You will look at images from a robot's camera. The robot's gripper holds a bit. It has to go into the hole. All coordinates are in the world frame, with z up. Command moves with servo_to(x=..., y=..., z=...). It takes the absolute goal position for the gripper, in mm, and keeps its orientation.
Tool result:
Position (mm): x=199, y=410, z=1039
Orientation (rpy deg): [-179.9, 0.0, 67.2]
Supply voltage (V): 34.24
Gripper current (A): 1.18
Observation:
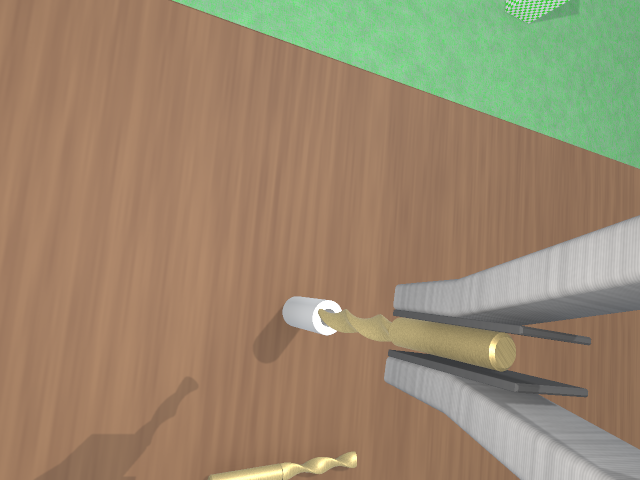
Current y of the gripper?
410 mm
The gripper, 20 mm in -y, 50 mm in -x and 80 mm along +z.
servo_to(x=149, y=390, z=1119)
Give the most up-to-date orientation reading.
[-179.9, 0.0, 67.2]
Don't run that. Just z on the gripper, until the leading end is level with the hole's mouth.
servo_to(x=199, y=410, z=999)
